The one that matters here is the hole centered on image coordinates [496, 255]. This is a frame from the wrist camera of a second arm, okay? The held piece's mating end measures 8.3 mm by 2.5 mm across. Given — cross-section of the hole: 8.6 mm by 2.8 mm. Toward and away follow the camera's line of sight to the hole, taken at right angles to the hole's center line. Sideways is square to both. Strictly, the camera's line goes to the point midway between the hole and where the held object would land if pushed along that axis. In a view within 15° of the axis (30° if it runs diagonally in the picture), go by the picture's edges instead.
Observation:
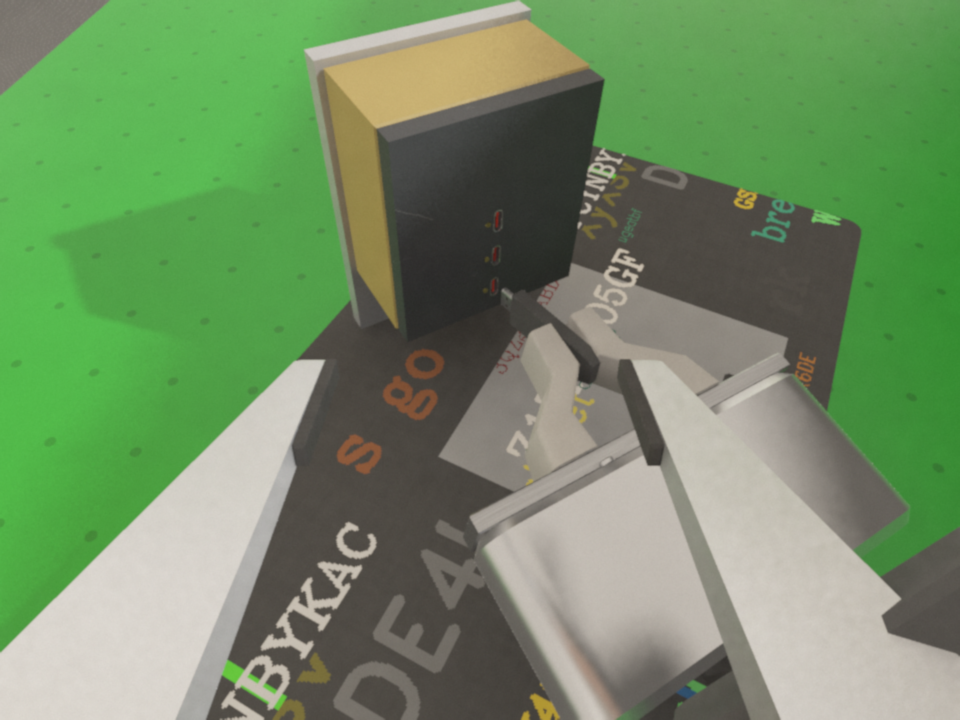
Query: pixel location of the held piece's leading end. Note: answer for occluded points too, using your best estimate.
[503, 295]
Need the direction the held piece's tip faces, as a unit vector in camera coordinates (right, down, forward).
[-0.63, -0.61, 0.48]
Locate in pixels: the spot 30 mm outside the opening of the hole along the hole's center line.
[540, 306]
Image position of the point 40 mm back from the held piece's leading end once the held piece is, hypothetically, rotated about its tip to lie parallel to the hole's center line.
[565, 369]
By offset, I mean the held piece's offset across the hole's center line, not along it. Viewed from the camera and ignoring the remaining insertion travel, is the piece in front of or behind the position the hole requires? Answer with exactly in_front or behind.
behind
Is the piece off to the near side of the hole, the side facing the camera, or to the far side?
far
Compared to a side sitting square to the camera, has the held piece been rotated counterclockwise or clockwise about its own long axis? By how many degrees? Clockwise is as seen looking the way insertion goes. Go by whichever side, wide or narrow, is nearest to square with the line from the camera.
clockwise, 35°
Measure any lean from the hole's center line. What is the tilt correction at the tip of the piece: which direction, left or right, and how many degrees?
Right, 8°
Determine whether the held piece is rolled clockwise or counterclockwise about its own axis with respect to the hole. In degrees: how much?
0°
